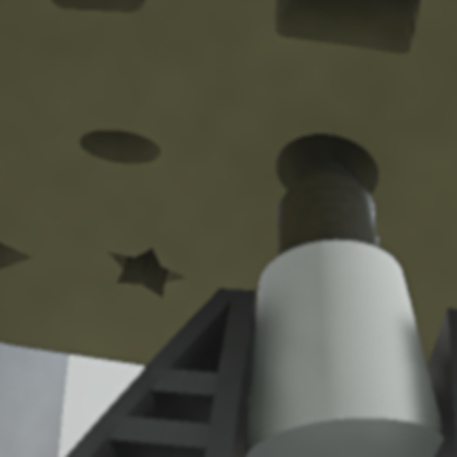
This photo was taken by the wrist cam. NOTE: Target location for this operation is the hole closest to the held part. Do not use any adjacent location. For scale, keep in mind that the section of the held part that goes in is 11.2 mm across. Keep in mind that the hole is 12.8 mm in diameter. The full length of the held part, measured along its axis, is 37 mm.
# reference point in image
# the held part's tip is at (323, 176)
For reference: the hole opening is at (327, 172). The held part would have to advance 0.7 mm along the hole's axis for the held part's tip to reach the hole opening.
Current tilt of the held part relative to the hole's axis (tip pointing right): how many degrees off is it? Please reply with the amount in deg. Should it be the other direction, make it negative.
-12
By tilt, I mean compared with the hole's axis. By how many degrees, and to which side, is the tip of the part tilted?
12° to the left
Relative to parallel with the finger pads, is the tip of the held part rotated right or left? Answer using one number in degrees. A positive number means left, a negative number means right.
+7
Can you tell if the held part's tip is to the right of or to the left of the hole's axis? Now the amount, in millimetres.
0.4 mm left
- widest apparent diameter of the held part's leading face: 46 px
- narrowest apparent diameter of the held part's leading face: 31 px
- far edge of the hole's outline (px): (319, 206)
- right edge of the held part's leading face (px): (345, 177)
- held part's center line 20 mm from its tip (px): (333, 313)
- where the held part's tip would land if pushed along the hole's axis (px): (323, 172)
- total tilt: 12 degrees
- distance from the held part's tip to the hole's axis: 0.4 mm
